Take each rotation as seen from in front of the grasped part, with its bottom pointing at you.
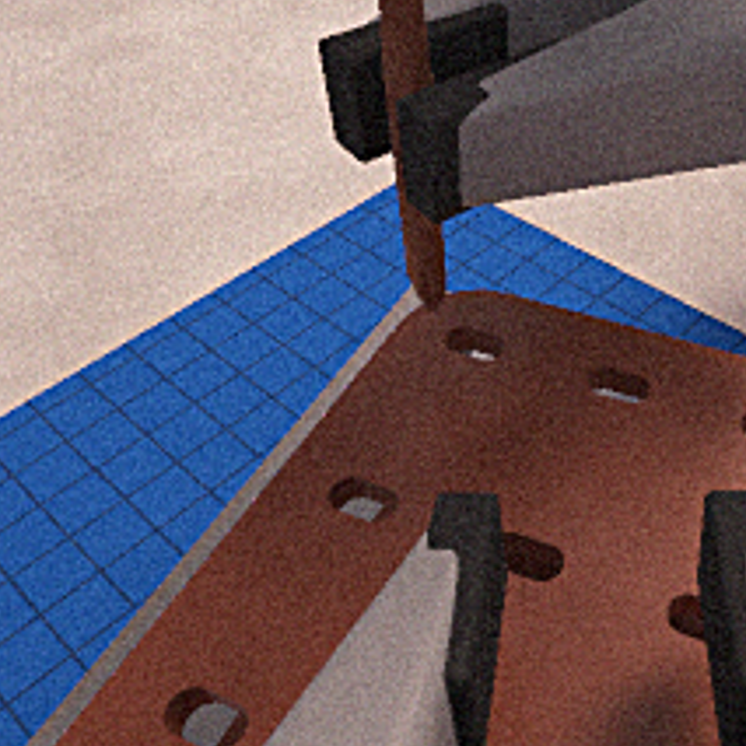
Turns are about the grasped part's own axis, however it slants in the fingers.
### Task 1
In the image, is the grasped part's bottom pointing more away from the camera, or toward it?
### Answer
Away
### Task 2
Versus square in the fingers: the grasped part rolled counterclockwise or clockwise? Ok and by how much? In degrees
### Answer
15 degrees counterclockwise
